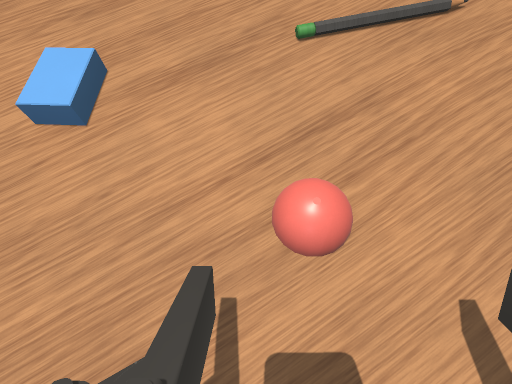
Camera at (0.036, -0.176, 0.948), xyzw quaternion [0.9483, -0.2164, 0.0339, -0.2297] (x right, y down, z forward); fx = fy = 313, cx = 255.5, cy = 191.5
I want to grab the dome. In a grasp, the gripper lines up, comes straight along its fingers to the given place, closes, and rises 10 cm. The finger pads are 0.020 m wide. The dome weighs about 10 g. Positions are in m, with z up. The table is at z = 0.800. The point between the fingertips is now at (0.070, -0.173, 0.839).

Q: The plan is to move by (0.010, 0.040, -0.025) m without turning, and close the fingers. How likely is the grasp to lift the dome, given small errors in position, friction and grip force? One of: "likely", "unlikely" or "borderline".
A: borderline
